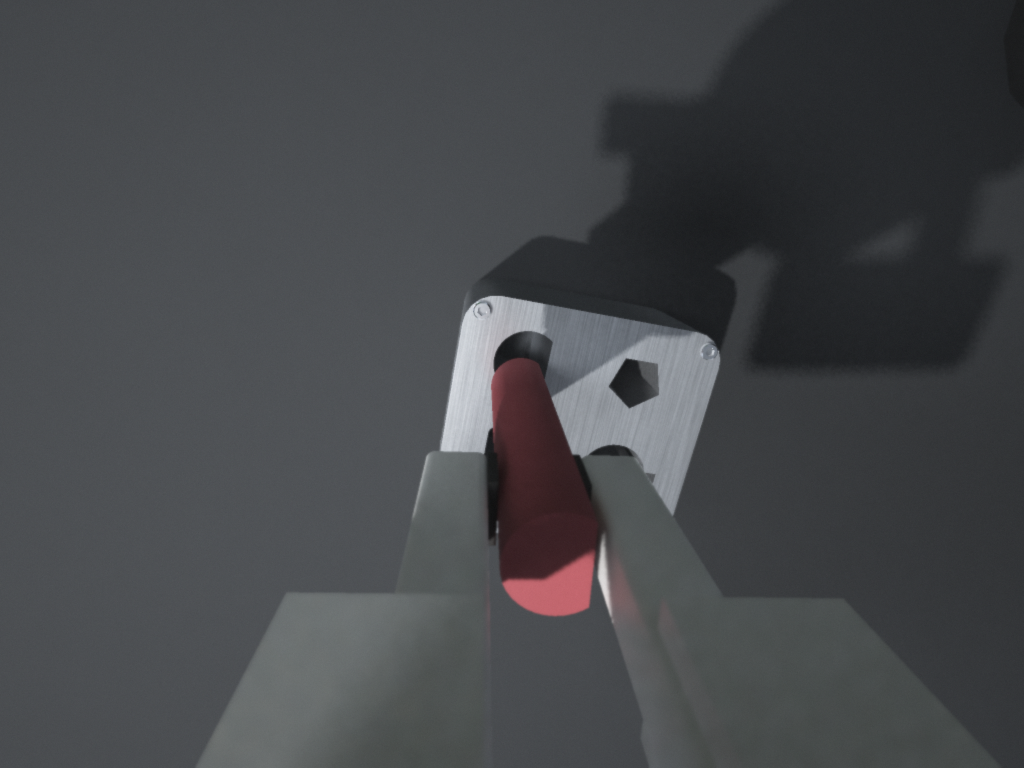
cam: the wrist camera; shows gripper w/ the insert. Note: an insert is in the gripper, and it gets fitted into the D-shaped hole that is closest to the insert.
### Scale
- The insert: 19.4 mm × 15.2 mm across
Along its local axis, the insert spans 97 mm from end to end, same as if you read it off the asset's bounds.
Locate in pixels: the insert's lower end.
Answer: x=520, y=386

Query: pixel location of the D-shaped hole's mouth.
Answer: x=526, y=363

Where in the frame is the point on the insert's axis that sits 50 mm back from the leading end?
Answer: x=533, y=447

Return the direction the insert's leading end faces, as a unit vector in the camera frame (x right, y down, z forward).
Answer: [-0.05, -0.29, 0.95]

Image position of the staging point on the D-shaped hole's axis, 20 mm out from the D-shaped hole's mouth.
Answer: x=533, y=381

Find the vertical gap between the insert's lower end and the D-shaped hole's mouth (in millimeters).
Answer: 2 mm

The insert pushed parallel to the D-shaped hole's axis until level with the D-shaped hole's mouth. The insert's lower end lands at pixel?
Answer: x=520, y=384

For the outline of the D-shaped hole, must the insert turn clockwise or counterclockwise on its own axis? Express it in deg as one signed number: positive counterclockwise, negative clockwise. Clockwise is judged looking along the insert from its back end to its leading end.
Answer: -8

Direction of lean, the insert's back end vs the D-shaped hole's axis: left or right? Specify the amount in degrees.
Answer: left, 1°

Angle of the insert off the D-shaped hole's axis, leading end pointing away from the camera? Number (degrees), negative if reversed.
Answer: 1

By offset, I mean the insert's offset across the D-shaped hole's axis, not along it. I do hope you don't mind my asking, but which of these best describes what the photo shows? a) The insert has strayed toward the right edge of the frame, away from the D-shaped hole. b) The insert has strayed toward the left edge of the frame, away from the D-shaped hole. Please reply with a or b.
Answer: b

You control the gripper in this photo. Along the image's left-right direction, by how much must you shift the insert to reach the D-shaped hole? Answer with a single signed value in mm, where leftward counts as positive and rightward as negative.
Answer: -4 mm

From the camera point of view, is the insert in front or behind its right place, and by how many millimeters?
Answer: Behind, 6 mm

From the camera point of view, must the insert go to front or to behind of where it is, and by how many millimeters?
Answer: To front, 6 mm
